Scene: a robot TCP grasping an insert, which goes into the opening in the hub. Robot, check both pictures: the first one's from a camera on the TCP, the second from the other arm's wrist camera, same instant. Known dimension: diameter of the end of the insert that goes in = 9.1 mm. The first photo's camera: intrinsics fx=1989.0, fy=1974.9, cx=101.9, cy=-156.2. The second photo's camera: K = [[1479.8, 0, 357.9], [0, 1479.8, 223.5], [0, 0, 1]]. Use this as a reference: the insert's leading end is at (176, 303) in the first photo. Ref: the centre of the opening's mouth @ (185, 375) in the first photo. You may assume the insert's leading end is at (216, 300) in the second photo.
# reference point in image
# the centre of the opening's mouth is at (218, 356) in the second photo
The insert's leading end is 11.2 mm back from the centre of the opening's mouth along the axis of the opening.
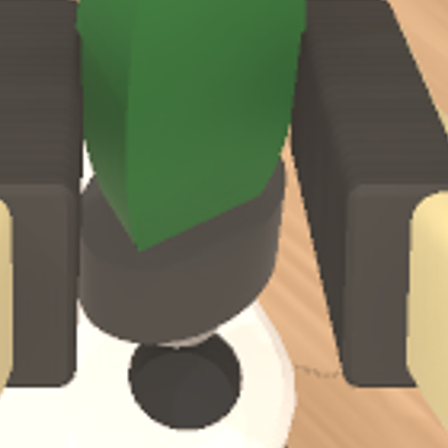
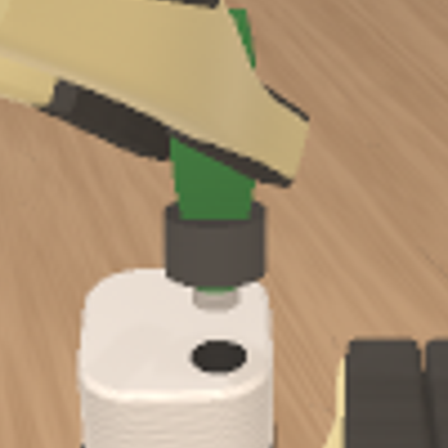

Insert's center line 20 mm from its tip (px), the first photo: (182, 186)
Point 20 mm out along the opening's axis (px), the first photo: (198, 282)
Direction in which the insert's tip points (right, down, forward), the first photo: [0.00, 0.66, 0.75]
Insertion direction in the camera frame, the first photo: [-0.02, 0.62, 0.79]
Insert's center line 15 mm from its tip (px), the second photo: (215, 229)
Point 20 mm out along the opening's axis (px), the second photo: (216, 267)
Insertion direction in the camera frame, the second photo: [-0.04, 0.85, 0.52]
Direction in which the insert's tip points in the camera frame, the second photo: [-0.03, 0.89, 0.46]
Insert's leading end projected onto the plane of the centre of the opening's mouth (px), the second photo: (217, 348)
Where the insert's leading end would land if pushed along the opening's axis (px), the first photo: (170, 354)

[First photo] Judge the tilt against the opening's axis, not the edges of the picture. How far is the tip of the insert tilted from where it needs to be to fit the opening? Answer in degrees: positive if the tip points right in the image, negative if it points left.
+2°

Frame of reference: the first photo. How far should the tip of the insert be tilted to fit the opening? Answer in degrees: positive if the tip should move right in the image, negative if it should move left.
-2°

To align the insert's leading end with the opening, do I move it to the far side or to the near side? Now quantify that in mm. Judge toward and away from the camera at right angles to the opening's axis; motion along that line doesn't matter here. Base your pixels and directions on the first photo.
1.9 mm to the near side

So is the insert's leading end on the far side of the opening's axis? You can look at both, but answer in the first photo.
Yes

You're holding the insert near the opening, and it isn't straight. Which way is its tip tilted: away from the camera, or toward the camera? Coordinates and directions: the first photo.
toward

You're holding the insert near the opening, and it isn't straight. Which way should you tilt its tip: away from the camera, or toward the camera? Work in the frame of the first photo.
away
